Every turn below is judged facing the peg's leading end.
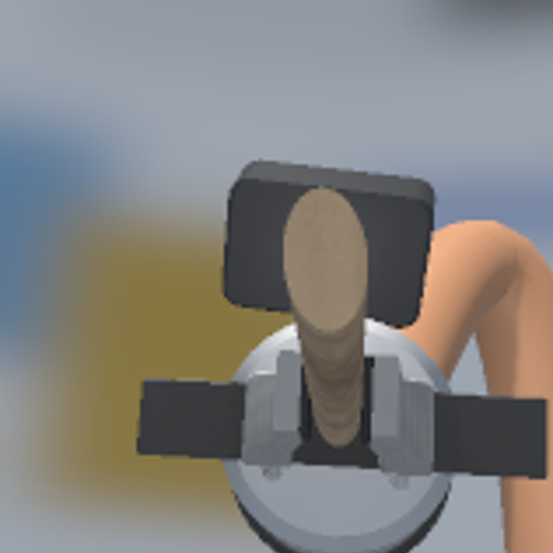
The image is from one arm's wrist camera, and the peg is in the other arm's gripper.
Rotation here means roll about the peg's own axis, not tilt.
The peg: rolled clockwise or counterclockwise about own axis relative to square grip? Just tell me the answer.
Counterclockwise
